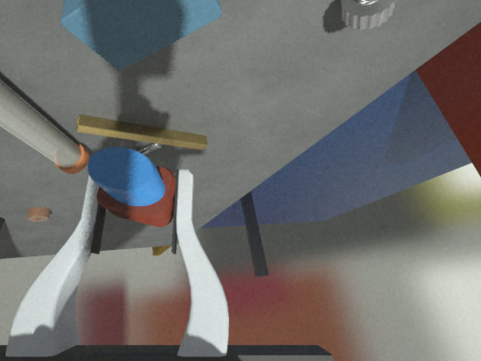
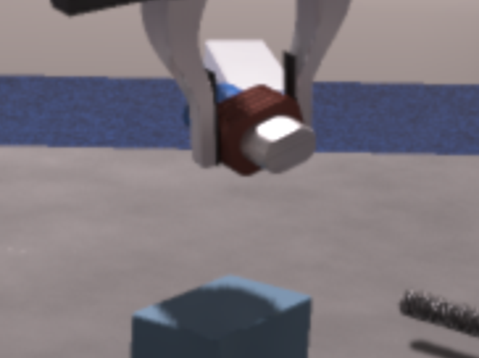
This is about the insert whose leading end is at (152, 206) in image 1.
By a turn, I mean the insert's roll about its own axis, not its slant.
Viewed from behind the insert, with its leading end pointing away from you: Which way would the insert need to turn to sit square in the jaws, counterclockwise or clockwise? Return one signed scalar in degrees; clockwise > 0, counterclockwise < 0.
-13.2
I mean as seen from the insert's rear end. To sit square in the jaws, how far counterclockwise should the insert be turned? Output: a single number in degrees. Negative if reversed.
13.2
